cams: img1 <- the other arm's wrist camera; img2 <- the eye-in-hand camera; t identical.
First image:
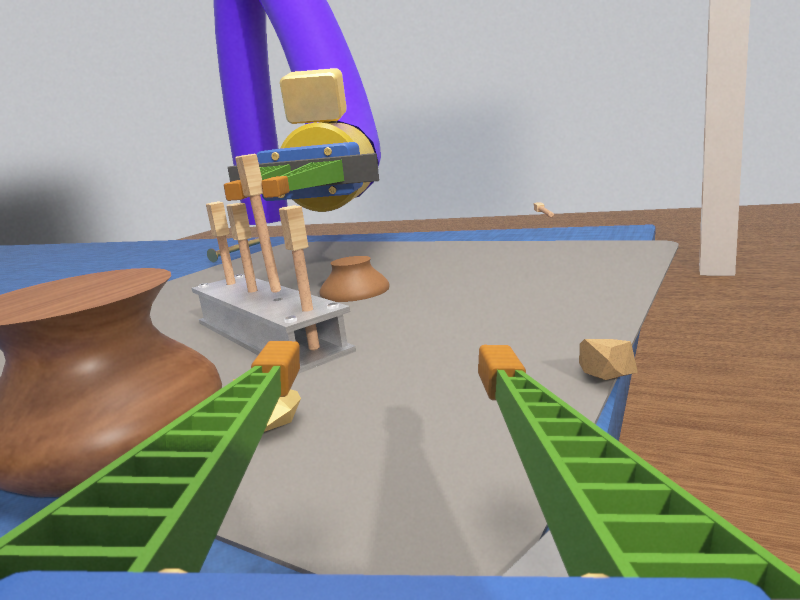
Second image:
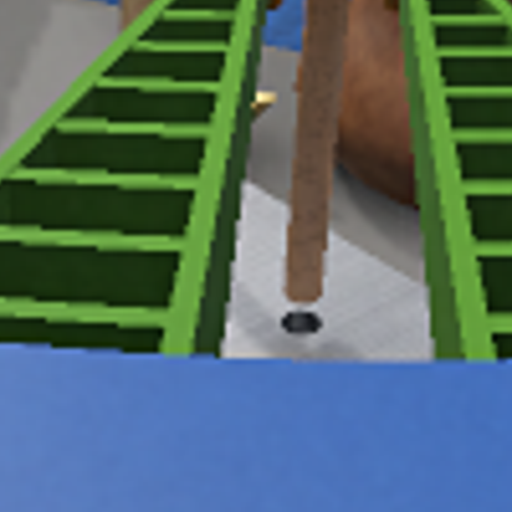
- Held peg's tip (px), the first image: (276, 291)
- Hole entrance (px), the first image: (277, 299)
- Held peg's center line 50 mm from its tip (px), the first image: (253, 191)
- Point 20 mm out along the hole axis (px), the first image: (270, 260)
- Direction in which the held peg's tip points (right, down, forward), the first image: [0.16, 0.95, 0.28]
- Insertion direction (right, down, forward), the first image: [0.12, 0.95, 0.28]
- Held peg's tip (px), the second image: (302, 297)
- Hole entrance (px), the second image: (301, 322)
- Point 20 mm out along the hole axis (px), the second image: (305, 195)
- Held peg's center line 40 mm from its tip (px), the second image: (326, 18)
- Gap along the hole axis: 4.2 mm
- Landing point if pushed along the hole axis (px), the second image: (301, 322)
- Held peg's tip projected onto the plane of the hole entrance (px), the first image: (277, 299)
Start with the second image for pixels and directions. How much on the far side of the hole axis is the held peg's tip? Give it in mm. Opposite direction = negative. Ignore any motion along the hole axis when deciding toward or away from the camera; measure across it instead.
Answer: 0.0
